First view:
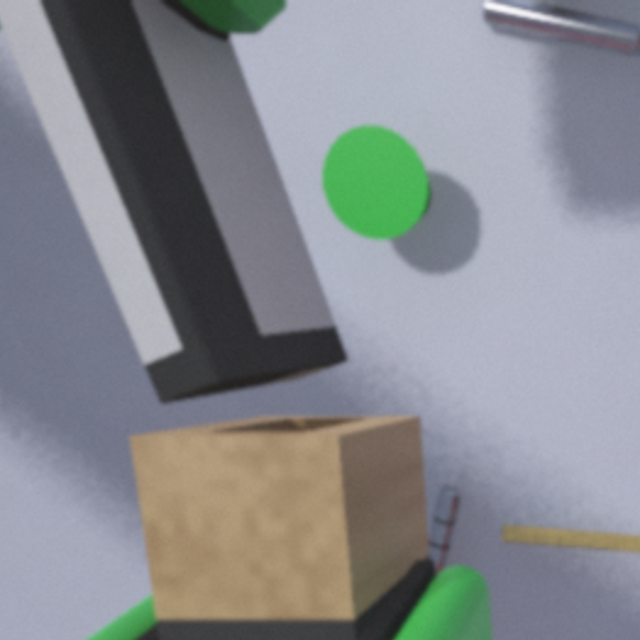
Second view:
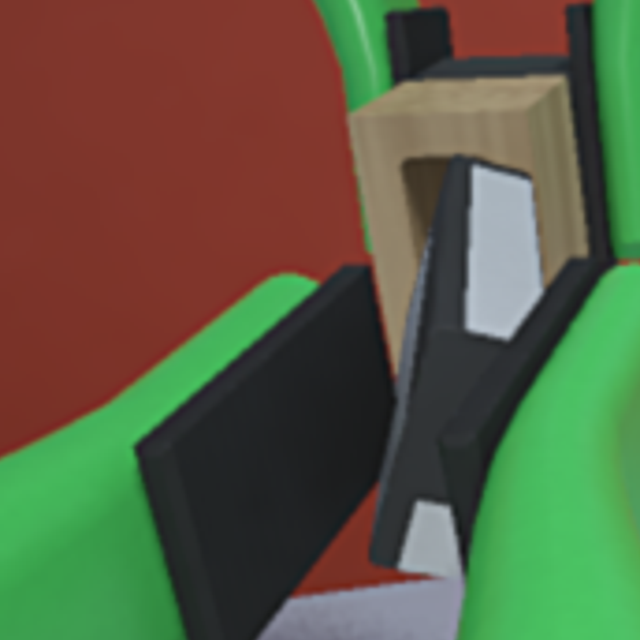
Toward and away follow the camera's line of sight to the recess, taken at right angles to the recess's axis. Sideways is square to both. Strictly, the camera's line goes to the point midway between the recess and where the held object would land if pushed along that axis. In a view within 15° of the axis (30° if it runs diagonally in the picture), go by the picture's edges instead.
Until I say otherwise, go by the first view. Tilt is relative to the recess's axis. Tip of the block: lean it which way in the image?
Left
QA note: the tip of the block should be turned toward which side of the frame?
Left
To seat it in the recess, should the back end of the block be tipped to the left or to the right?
right
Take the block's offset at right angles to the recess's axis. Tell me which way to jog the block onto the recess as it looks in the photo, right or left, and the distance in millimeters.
Right, 2.2 millimeters
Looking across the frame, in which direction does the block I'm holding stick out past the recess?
To the left.
